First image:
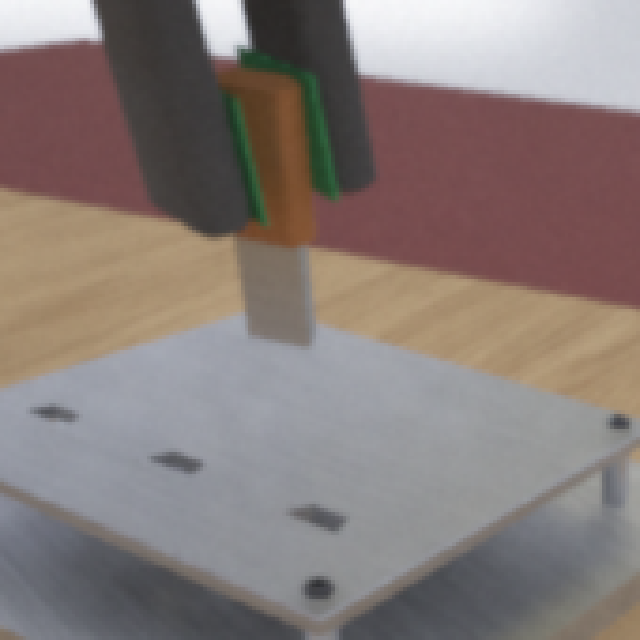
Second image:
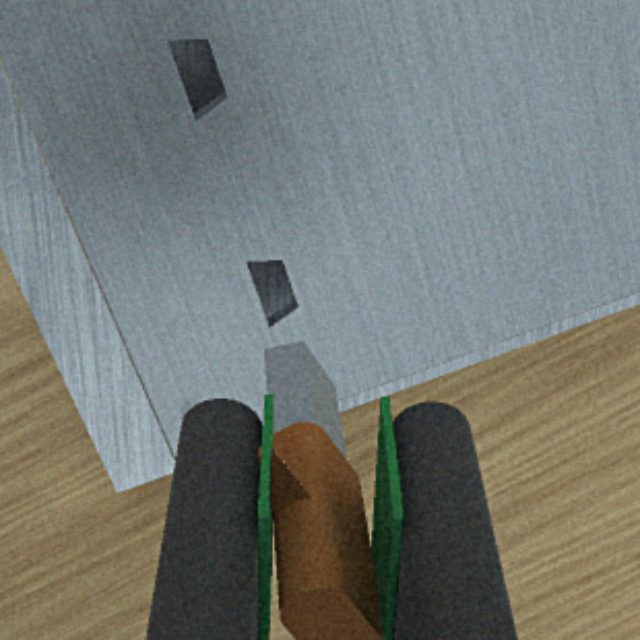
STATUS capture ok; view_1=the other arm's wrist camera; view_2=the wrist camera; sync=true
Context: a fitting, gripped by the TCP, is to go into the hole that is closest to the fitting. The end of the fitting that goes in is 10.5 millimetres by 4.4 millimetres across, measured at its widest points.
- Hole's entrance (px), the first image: [320, 516]
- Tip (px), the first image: [287, 336]
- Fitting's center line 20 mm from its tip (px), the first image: [270, 208]
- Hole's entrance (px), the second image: [274, 289]
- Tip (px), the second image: [303, 370]
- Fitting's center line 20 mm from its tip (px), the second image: [317, 491]
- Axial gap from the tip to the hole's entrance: 29.0 mm
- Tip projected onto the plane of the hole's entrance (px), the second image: [263, 265]
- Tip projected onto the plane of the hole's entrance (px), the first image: [299, 510]

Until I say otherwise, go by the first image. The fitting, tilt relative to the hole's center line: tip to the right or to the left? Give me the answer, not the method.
Right

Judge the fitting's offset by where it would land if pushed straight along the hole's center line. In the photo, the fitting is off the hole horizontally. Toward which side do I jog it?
The right side

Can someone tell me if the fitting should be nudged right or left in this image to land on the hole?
It should be nudged right.

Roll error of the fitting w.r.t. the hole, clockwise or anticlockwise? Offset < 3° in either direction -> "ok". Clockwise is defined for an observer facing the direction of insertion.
Anticlockwise

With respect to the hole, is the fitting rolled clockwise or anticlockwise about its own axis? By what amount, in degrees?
14° anticlockwise

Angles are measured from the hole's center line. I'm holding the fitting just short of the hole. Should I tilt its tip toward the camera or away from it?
Toward the camera.

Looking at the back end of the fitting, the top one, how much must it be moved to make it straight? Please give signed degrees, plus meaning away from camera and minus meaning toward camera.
+9°

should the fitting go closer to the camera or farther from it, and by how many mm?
closer to the camera, 2.8 mm
